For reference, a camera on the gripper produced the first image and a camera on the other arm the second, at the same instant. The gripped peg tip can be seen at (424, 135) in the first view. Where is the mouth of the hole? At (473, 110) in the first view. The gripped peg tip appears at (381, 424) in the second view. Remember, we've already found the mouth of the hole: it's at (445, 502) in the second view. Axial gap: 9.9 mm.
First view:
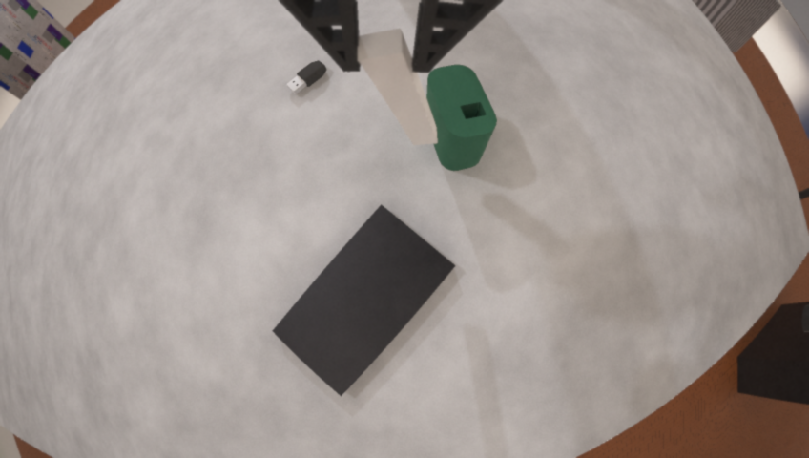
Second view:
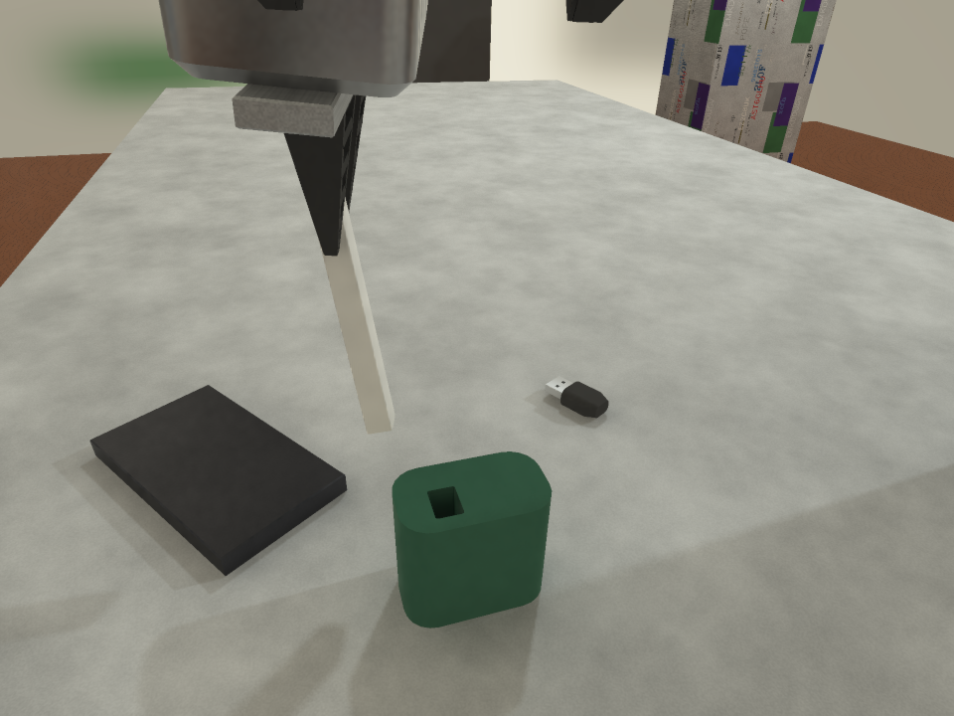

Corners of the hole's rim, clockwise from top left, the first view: (459, 105), (480, 101), (486, 115), (465, 119)
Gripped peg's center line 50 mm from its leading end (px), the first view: (402, 89)
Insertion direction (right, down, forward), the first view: [0.03, 0.22, 0.98]
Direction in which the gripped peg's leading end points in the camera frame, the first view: [0.21, 0.04, 0.98]
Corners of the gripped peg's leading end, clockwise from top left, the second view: (371, 418), (395, 414), (392, 430), (366, 434)
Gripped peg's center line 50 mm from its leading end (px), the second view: (348, 288)
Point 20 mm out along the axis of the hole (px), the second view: (444, 454)
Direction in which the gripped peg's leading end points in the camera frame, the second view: [0.16, 0.92, 0.36]
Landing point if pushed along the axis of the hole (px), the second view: (383, 446)
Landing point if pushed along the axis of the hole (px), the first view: (424, 145)
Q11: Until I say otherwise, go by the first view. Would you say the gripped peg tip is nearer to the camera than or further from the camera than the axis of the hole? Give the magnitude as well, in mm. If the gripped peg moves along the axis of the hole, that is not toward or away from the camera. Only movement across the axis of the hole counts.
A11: Nearer, 28.5 mm
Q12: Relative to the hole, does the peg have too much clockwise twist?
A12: Yes.
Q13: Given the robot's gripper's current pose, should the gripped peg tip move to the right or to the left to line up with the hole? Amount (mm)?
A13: Right, 22.4 mm
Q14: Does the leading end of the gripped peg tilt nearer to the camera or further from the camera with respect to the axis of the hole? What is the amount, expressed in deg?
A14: Further, 12.0°
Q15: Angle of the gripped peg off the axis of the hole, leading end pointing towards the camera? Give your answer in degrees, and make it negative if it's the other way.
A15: -12.0
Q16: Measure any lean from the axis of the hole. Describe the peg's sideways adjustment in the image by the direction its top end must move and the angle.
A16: Right, 8.2°
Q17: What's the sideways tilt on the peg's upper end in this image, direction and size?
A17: Left, 8.2°
